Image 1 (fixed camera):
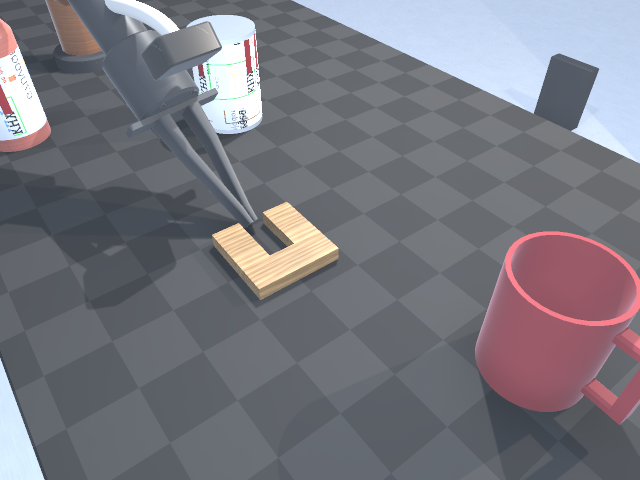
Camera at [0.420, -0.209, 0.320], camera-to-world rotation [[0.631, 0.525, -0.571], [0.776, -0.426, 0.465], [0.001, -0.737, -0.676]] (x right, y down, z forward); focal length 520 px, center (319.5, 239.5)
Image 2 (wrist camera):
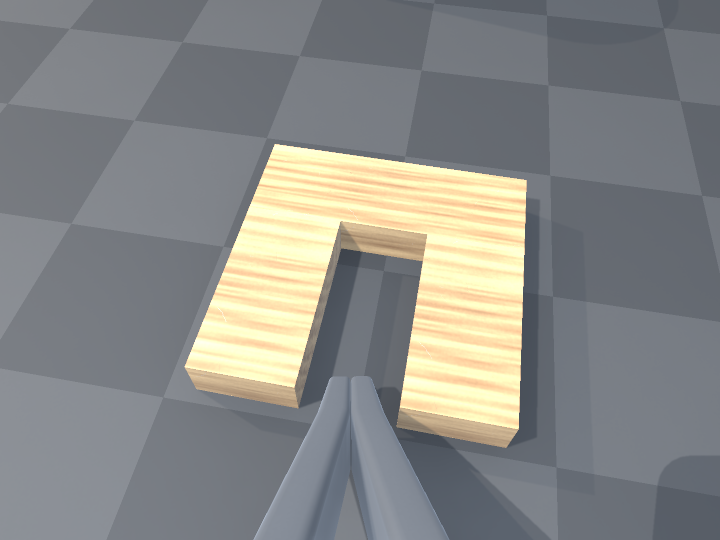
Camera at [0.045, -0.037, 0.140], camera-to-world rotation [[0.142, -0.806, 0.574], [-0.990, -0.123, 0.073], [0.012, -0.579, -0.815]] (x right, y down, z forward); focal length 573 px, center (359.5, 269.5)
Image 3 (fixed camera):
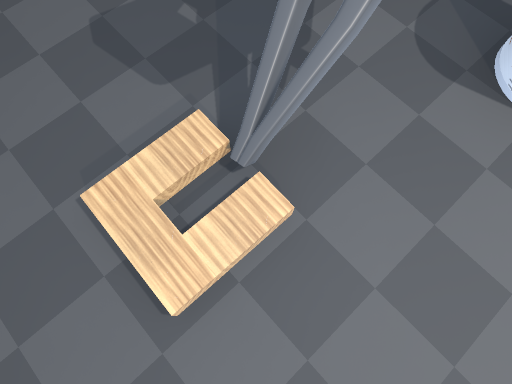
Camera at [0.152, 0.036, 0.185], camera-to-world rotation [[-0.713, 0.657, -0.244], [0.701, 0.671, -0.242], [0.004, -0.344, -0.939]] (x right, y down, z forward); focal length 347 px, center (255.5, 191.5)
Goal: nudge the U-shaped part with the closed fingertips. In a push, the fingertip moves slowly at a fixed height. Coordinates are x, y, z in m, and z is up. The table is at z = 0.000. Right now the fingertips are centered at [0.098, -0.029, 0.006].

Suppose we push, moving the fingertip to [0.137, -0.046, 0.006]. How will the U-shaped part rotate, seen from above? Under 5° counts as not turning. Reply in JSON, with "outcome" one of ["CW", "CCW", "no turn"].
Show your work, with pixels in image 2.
The push goes from [350, 407] to [431, 282].
In image 2, it goes mostly up.
The center of mass is at [377, 265].
The push's line passes right of the center of mass.
Pushing up, right of the center of mass, turns it counterclockwise.
Answer: {"outcome": "CCW"}
